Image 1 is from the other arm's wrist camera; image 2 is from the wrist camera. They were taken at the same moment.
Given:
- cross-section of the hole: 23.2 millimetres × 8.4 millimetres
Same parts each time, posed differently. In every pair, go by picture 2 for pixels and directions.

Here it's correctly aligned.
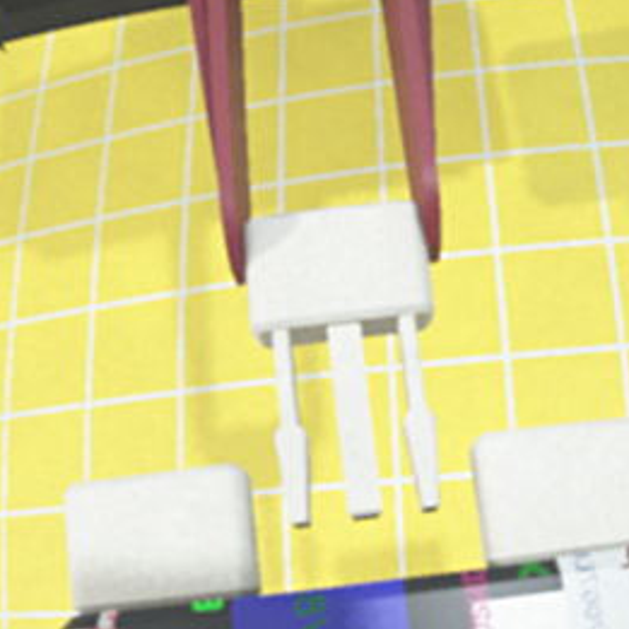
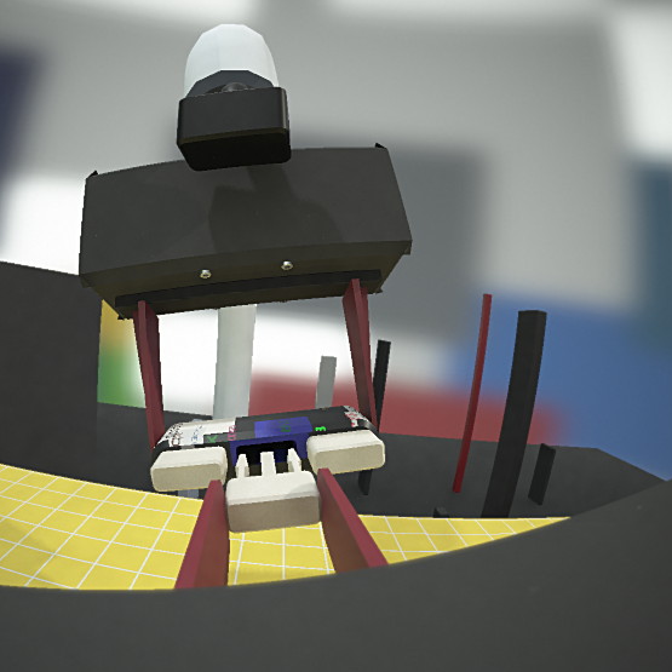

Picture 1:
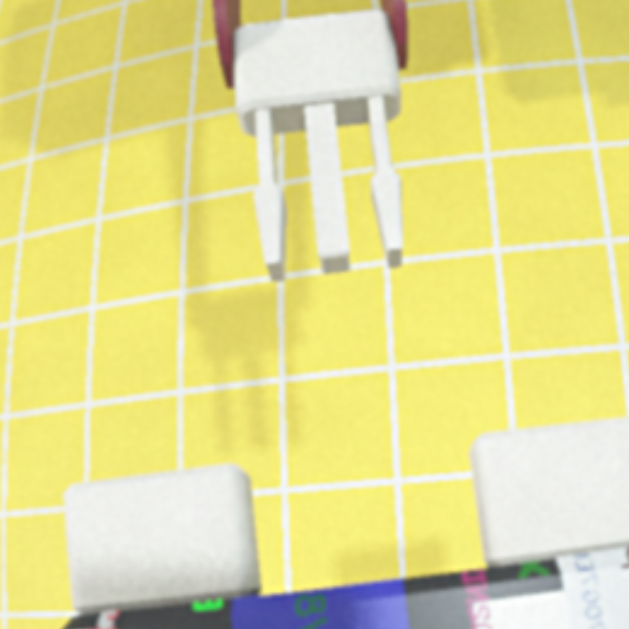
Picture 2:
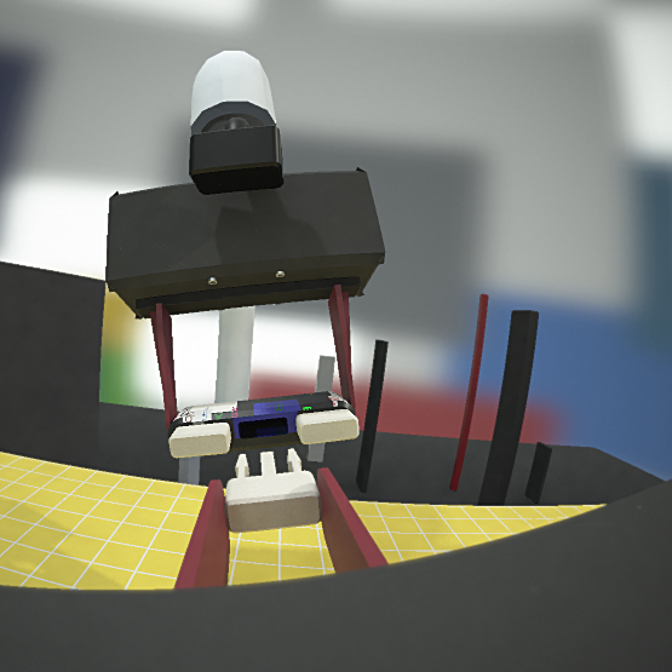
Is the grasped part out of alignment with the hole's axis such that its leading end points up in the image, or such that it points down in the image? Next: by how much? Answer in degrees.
0°
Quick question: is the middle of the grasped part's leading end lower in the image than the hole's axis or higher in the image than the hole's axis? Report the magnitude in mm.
Lower, 0.4 mm
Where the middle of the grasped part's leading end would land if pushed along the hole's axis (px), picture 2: (263, 429)
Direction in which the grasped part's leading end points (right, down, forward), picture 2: [-0.07, -0.15, 0.99]

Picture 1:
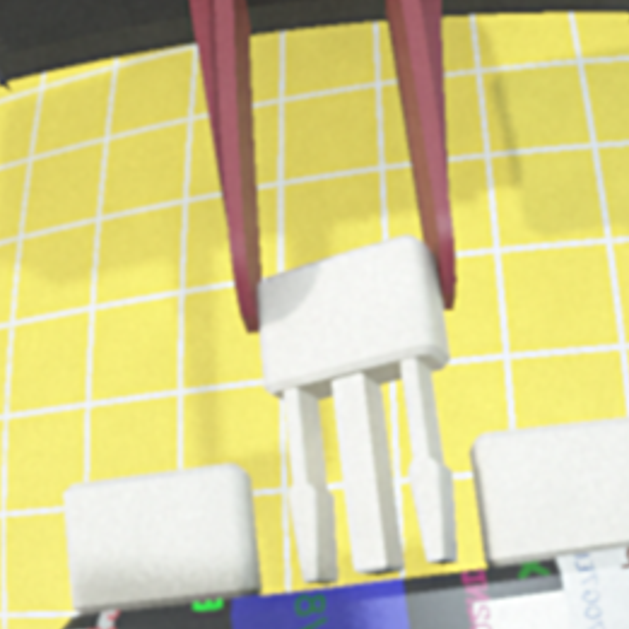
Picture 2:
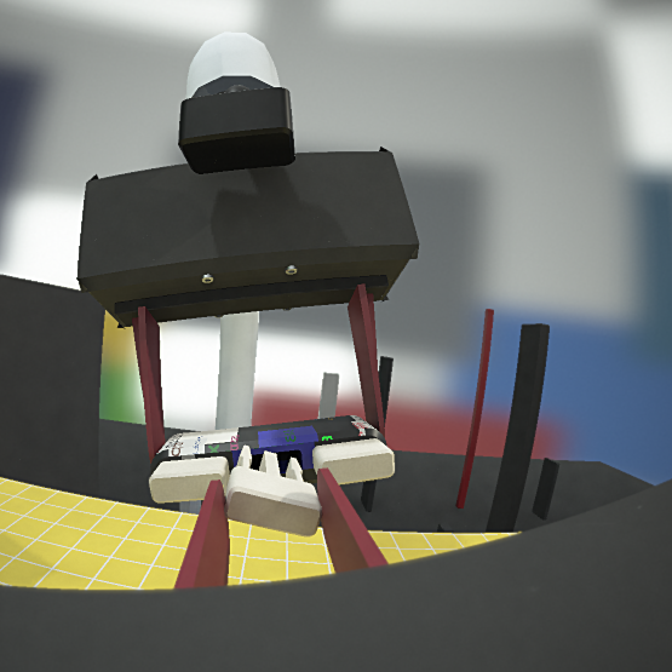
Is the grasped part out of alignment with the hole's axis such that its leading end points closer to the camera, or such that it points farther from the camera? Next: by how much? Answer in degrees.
Closer, 2°
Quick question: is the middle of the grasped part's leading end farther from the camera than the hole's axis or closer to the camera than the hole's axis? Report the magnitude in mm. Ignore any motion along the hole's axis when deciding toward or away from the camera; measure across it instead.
Closer, 1.6 mm
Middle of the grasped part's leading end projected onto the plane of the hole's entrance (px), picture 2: (267, 459)
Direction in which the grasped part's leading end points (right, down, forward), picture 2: [-0.07, -0.15, 0.99]
